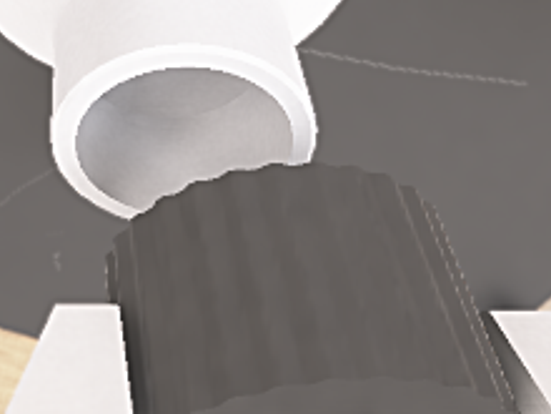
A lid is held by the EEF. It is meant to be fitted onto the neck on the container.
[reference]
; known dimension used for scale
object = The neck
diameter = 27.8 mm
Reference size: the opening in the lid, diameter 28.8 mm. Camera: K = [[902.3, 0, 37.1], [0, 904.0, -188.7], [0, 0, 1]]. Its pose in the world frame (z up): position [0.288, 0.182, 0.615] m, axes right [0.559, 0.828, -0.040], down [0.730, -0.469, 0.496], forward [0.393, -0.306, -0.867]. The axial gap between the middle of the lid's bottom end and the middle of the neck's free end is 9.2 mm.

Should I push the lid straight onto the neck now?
No. Swing the lid's rear end 3° left and 6° closer to the camera, pivoting on its leading end. Move the lid 0.0069 m left and 0.0068 m closer to the camera. Then push it straight on.

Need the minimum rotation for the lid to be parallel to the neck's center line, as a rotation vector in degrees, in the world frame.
[0, -7, 0]

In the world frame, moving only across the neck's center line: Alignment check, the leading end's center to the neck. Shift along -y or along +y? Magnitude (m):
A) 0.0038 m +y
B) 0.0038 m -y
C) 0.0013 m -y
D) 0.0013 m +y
B

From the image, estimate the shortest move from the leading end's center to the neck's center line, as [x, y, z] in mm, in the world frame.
[-8.9, -3.8, 0.0]

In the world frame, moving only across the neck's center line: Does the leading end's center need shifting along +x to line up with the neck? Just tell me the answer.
no
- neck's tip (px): (183, 145)
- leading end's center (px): (270, 260)
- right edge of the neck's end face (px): (311, 131)
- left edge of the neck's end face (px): (59, 159)
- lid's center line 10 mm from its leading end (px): (297, 370)
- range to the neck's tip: 10.2 cm
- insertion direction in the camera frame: [0.04, -0.50, 0.87]
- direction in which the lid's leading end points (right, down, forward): [-0.03, -0.58, 0.82]
